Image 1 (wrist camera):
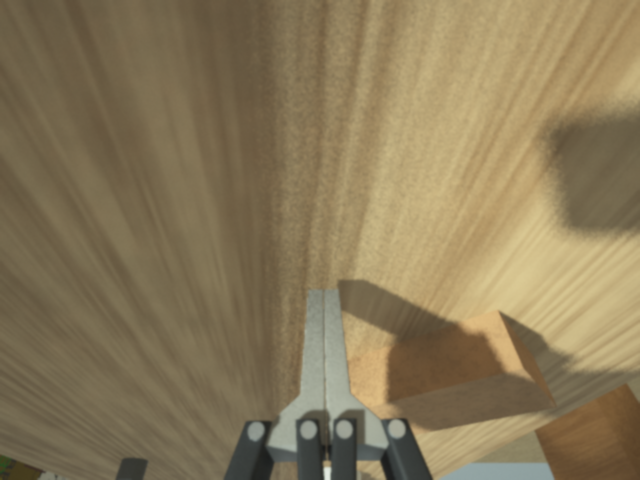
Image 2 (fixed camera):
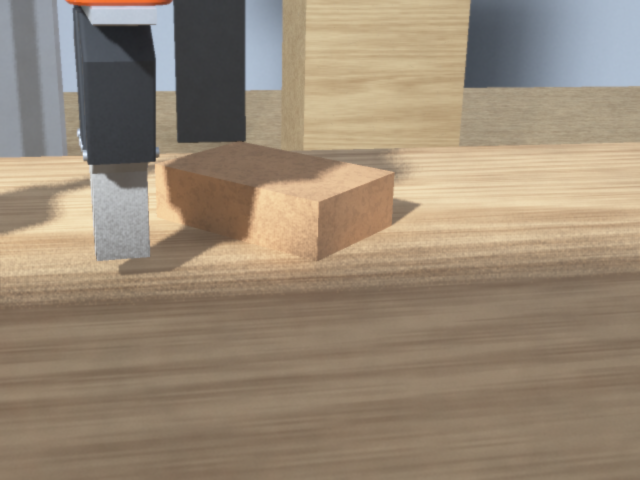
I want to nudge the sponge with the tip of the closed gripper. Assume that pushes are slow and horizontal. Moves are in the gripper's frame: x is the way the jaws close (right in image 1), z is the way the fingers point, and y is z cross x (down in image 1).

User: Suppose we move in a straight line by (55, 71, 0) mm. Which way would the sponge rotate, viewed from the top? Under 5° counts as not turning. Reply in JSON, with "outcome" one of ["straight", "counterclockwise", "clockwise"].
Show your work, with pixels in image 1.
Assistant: The push goes from (323, 305) to (421, 371).
In image 1, it goes mostly right.
The center of mass is at (435, 385). Projected to the push's height, it's at (434, 381).
The push's line passes through the center of mass.
Pushing right, through the center of mass, slides it with almost no turn.
Answer: {"outcome": "straight"}
